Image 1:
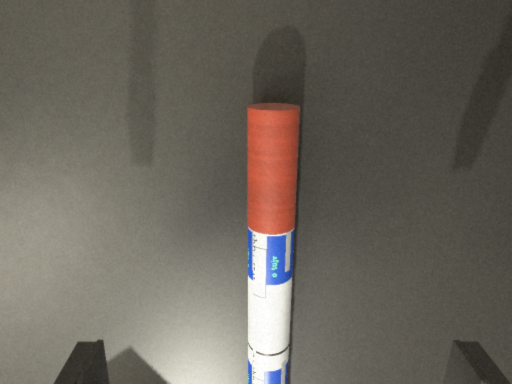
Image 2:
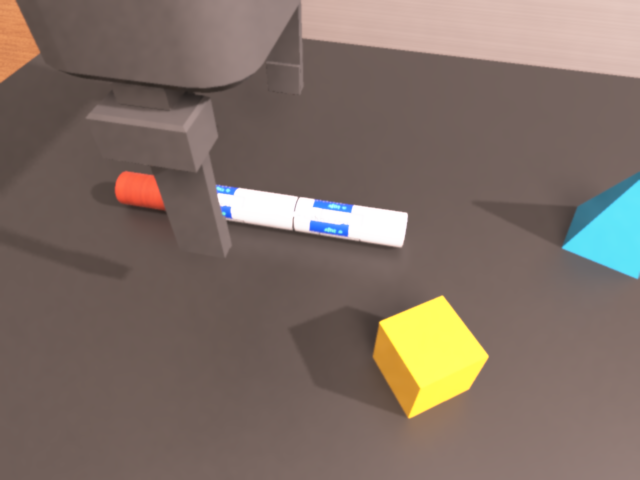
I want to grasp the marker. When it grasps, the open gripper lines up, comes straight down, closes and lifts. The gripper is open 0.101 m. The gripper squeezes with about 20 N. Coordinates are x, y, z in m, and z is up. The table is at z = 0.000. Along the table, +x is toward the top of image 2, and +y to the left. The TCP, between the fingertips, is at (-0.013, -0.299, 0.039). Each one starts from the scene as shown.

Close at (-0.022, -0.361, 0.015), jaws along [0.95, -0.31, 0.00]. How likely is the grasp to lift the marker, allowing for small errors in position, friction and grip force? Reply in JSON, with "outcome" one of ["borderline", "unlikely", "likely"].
{"outcome": "unlikely"}

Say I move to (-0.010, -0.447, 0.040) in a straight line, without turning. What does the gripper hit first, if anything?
Nothing

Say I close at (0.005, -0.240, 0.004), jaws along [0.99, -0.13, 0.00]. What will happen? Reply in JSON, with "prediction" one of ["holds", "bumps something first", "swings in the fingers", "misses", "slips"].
{"prediction": "holds"}

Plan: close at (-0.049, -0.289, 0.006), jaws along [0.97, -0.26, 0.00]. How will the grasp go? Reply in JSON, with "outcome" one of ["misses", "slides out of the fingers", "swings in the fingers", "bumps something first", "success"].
{"outcome": "success"}

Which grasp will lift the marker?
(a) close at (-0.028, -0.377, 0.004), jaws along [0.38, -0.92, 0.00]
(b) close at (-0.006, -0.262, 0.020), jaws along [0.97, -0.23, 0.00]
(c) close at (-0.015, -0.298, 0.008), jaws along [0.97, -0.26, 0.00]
(c)

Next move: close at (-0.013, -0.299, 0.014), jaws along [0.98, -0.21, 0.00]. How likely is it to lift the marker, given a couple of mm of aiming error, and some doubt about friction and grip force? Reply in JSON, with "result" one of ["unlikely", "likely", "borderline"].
{"result": "borderline"}
